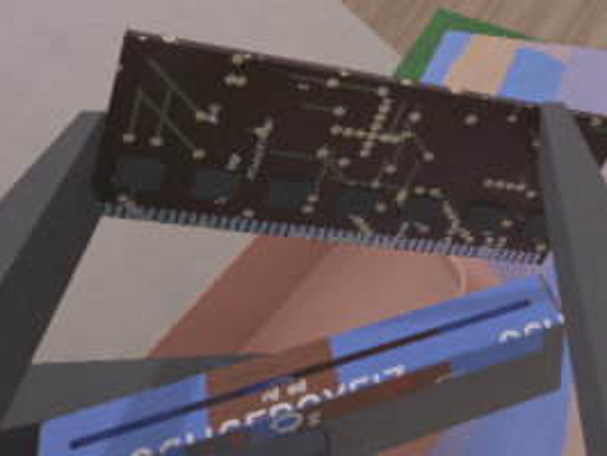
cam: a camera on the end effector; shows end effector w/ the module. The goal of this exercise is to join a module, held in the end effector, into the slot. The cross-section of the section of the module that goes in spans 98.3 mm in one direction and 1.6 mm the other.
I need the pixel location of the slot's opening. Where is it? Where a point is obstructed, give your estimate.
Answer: (319, 367)
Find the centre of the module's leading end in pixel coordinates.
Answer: (332, 239)
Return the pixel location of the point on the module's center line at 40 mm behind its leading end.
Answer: (393, 101)
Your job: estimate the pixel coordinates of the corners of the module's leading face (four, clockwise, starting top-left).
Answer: (99, 209), (529, 258), (530, 264), (97, 216)
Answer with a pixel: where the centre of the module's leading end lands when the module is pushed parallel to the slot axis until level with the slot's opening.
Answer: (340, 329)
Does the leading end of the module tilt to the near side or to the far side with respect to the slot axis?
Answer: Far side
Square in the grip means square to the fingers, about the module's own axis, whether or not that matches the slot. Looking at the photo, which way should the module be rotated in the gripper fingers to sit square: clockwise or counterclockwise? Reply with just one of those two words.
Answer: clockwise
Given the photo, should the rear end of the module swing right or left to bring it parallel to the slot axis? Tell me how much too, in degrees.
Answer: Left, 20°
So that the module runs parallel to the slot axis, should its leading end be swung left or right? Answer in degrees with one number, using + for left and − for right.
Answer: -20
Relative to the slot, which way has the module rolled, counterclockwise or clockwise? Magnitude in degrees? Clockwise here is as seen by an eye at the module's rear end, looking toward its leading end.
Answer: Clockwise, 9°
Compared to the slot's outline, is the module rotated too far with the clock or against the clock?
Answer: with
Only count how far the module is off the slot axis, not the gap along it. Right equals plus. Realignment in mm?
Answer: -5.4 mm
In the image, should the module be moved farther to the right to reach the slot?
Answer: No
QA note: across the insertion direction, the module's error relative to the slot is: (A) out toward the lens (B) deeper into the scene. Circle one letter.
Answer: B
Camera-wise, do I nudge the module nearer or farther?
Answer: nearer
